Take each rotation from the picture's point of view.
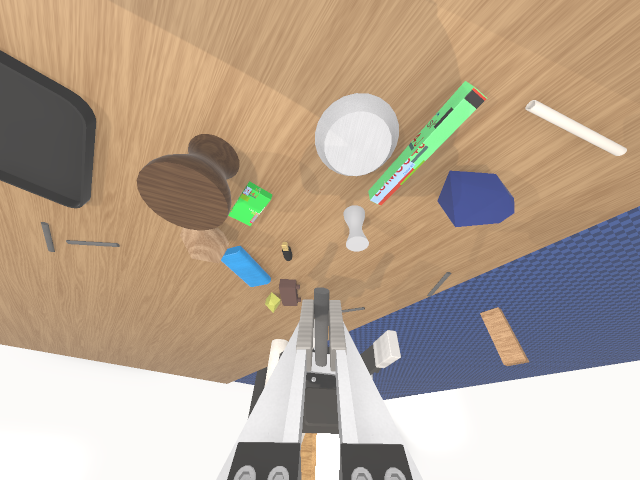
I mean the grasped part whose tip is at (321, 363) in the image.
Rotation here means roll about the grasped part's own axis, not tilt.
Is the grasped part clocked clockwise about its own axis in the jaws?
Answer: yes
